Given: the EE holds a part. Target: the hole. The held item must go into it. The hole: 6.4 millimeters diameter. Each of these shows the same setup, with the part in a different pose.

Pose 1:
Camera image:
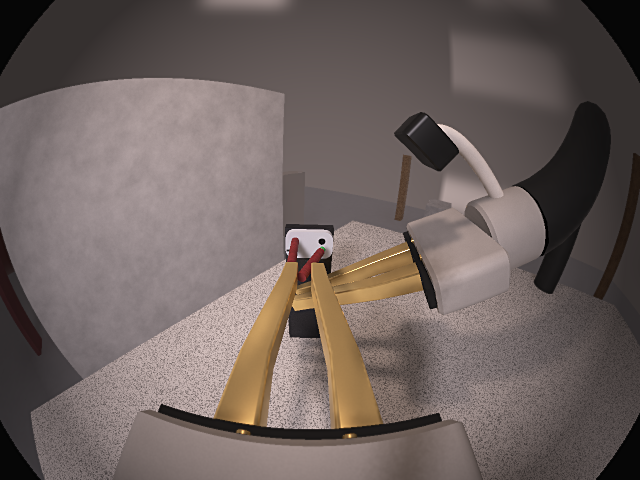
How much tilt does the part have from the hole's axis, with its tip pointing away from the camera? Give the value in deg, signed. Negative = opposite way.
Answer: 3
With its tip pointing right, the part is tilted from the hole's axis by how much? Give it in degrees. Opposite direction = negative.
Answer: 19
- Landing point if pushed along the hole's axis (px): [322, 243]

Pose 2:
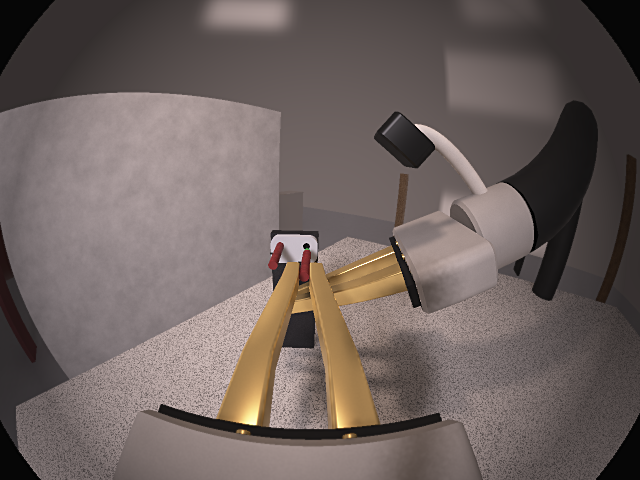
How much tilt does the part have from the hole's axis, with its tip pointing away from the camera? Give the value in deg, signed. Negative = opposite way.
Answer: 0
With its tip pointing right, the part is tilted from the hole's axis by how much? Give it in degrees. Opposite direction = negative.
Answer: 2
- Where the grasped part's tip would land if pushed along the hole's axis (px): [307, 247]

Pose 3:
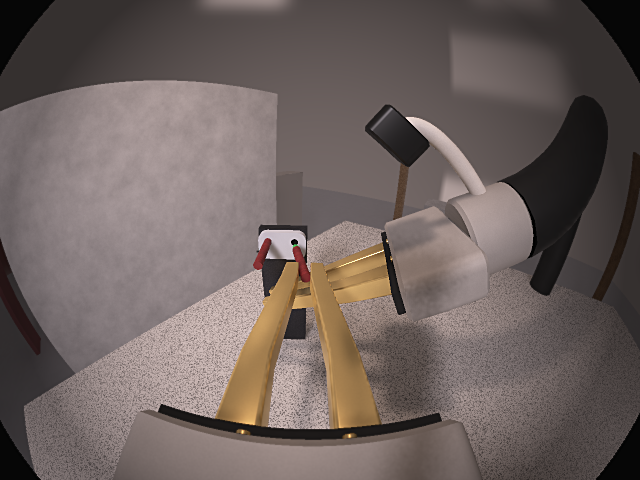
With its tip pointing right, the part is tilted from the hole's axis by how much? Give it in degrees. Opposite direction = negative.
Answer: -12
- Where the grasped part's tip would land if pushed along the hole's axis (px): [295, 243]

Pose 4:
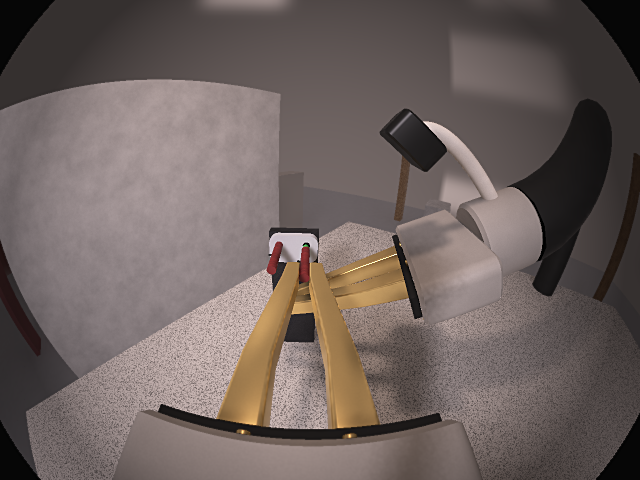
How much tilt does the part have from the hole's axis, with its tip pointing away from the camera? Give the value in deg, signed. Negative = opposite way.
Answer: 0
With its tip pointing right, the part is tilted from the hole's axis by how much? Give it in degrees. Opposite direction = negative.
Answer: 0
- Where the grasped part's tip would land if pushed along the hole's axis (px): [305, 245]
